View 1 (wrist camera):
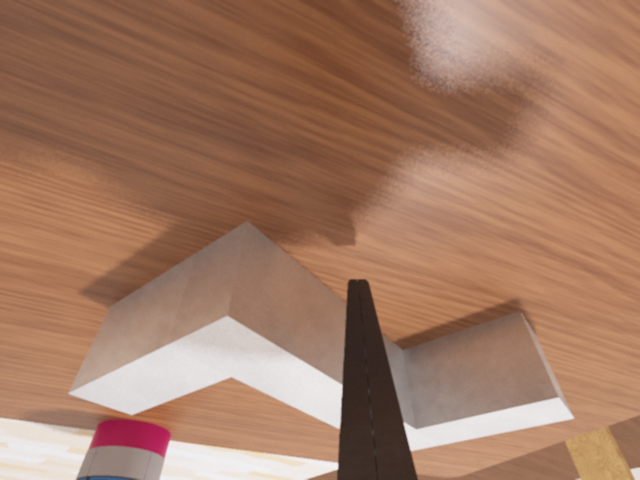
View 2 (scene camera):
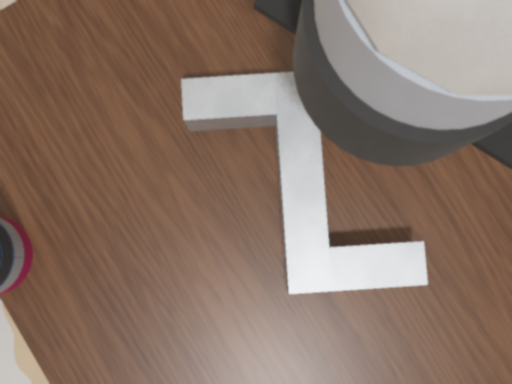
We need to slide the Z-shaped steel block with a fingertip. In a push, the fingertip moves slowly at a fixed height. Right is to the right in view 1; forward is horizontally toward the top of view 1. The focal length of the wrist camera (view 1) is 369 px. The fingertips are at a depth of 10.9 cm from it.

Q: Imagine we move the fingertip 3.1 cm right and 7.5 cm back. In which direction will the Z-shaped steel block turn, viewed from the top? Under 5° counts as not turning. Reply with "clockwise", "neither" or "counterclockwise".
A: clockwise
